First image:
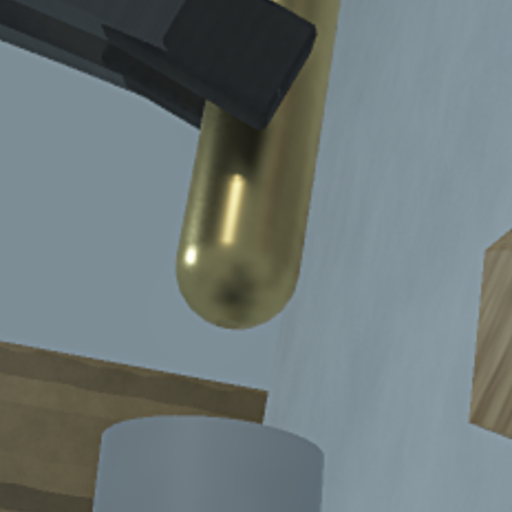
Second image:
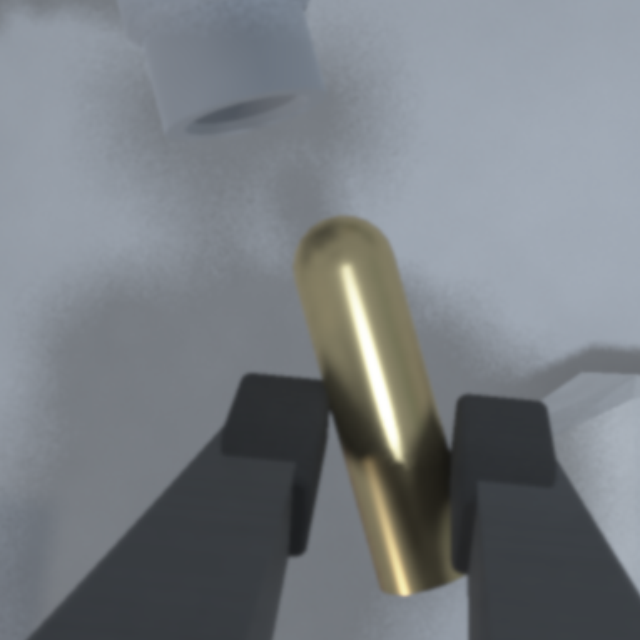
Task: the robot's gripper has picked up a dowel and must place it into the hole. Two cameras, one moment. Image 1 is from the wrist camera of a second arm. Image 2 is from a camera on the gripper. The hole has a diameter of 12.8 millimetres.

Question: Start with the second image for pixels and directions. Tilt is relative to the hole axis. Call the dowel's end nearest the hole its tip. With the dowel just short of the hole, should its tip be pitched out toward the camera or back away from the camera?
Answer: Back away from the camera
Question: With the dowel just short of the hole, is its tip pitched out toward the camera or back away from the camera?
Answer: Out toward the camera
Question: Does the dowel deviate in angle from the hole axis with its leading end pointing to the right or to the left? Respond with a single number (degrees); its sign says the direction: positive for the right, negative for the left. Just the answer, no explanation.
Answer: 0
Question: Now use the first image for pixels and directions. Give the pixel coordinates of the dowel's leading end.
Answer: (227, 323)
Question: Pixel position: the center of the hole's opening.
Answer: (212, 449)
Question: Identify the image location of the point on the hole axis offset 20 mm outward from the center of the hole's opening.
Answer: (232, 242)
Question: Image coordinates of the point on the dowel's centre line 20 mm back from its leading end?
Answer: (259, 141)
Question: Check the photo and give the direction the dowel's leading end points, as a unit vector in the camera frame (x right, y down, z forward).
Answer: [-0.16, 0.92, -0.36]
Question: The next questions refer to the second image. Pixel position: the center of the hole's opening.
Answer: (247, 115)
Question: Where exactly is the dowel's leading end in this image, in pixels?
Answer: (330, 217)
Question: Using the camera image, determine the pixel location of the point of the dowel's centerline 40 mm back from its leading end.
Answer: (423, 550)
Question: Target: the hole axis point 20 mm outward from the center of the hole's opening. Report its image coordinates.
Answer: (291, 279)
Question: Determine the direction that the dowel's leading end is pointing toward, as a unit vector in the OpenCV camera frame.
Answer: [-0.27, -0.96, 0.03]
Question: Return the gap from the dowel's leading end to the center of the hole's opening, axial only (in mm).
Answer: 14 mm
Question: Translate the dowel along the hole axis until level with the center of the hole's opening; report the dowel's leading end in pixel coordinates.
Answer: (299, 101)
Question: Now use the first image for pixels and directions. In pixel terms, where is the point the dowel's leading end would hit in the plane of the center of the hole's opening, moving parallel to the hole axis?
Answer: (214, 468)
